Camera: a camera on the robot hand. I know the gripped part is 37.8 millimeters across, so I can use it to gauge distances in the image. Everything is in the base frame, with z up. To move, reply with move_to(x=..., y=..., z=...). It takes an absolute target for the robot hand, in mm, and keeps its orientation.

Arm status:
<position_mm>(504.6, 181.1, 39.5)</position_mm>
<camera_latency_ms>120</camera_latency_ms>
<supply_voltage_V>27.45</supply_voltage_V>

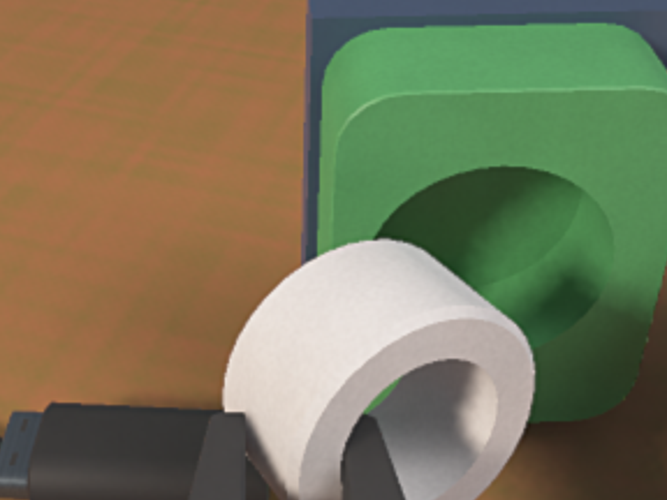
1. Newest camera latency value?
120 ms
